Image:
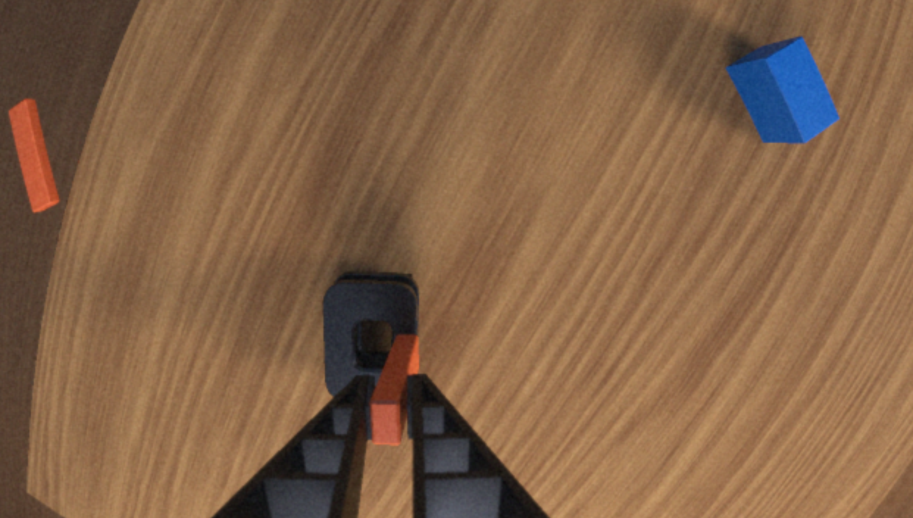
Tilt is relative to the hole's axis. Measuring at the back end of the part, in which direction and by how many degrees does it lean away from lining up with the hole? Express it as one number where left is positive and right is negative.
+2.7°

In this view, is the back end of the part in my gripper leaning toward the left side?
Yes

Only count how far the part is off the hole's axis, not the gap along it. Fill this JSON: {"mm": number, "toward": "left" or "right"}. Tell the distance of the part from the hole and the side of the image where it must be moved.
{"mm": 13.4, "toward": "left"}

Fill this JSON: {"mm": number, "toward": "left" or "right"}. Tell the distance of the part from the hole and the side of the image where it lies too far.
{"mm": 13.4, "toward": "right"}

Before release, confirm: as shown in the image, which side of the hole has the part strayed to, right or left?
Right
